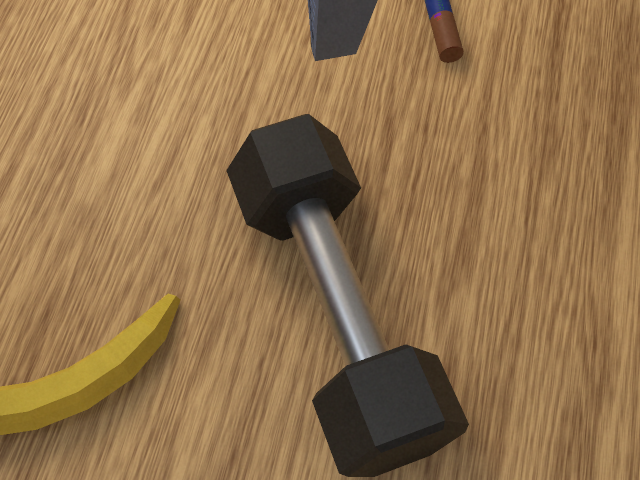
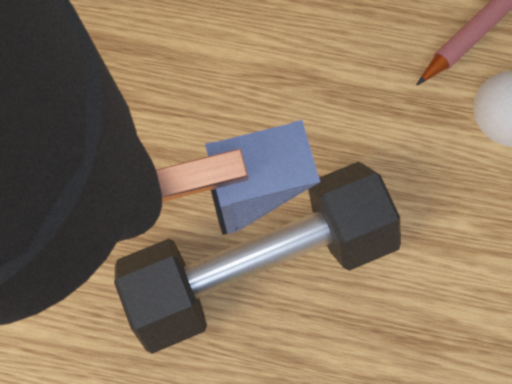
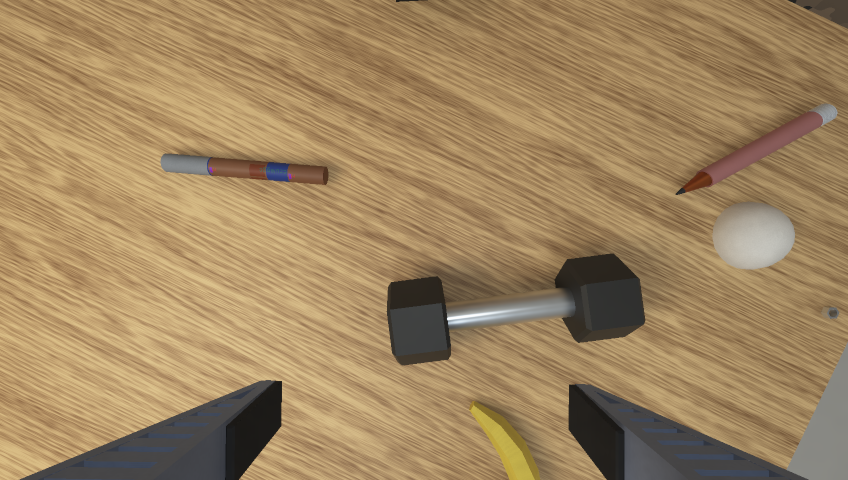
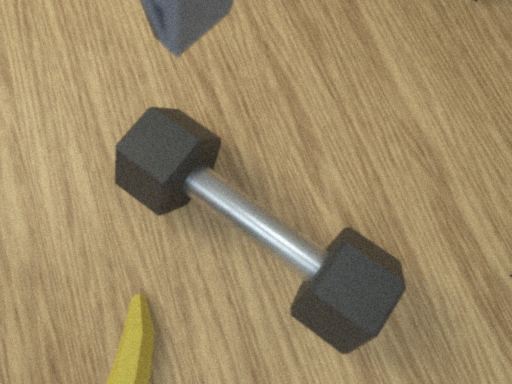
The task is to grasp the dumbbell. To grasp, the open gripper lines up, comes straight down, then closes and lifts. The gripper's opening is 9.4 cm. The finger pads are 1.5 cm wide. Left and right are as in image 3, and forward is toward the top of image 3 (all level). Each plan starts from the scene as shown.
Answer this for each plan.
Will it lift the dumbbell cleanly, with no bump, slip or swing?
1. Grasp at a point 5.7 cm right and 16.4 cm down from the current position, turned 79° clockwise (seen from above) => No
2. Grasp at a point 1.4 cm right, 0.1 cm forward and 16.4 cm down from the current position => No
